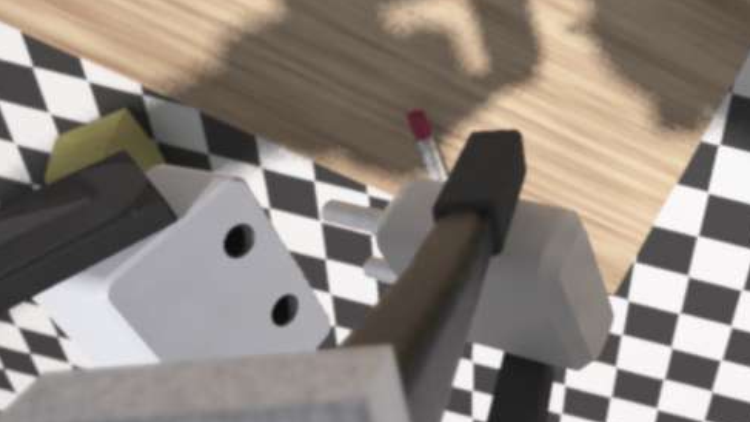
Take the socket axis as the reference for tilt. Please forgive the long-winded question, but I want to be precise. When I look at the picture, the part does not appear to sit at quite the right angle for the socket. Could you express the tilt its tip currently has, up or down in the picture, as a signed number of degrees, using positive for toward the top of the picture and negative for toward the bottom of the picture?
+3°

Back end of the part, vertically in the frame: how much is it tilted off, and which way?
3°, down

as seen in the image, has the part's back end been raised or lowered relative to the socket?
it's been lowered.

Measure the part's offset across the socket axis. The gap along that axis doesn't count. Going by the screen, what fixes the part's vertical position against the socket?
Bring it lower

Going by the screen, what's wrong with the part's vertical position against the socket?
It's high

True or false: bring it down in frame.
True

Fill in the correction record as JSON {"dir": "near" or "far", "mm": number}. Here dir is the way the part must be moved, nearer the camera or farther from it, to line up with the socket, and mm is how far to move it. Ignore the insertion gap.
{"dir": "near", "mm": 6.7}

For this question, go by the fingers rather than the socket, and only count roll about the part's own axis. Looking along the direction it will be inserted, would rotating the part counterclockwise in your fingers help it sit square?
No

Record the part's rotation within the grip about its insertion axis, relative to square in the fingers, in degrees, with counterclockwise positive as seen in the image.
+23°

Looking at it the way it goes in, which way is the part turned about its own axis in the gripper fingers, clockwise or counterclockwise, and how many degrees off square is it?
23° counterclockwise

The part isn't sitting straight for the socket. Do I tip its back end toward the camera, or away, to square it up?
Toward

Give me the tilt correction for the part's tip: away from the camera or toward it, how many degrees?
Away from the camera, 4°

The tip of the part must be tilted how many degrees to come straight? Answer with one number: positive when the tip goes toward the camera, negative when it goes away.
-4°

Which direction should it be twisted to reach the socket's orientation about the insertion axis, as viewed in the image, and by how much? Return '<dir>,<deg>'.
clockwise,9

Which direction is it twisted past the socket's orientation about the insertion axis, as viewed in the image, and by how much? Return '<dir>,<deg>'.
counterclockwise,9
